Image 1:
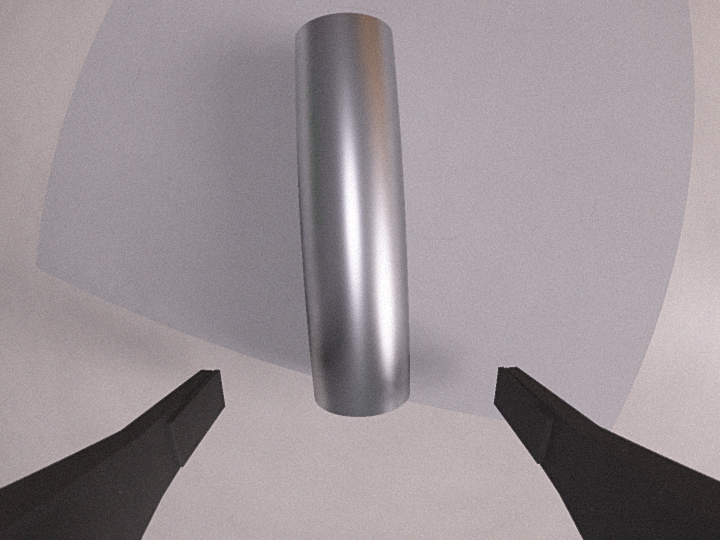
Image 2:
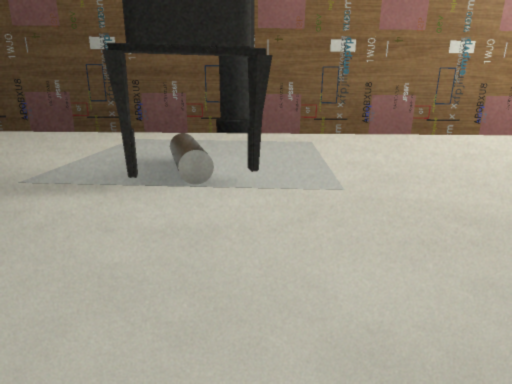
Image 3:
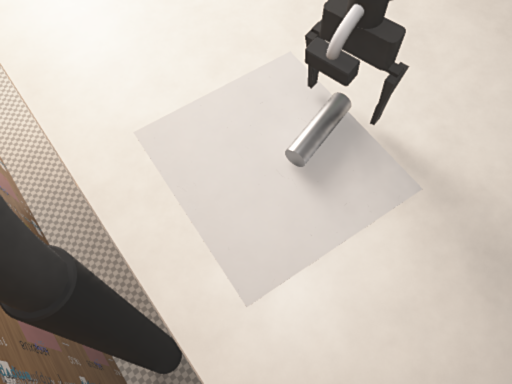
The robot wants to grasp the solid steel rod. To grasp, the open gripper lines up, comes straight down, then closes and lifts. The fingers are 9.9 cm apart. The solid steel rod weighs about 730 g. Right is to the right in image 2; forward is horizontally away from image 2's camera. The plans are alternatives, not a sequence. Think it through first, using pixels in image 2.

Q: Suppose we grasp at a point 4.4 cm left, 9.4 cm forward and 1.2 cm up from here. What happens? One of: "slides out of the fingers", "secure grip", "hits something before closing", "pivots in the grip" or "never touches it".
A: Open fingertips: [124, 143] and [213, 141]
Their height above the table: 2.4 cm
Way in: clear.
The fingers overlap it by 0.8 cm from their tips.
They meet a corner or a slope.
That's too steep for friction to hold.
Answer: slides out of the fingers

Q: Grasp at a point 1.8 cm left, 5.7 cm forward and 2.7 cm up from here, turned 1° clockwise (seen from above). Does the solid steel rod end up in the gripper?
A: Open fingertips: [135, 135] and [233, 133]
Their height above the table: 3.8 cm
Way in: clear.
Between the pads: nothing. They close 0.6 cm short of it.
Answer: No

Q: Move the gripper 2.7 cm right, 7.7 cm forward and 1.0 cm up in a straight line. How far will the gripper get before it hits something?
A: Path of the gripper's tip: [195, 172] to [231, 147]
Height above the table: 1.2 cm to 2.2 cm
After 6.0 cm, a finger hits the solid steel rod at [173, 153].
Answer: About 6.0 cm
